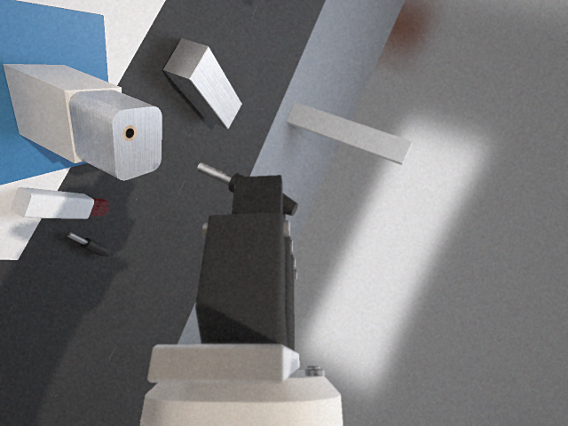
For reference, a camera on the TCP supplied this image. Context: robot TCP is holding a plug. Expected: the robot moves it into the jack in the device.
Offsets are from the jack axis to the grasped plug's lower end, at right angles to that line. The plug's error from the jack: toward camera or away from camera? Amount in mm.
Away from camera, 2.5 mm.
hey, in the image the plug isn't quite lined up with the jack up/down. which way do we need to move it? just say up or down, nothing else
up
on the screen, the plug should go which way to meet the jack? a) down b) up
b
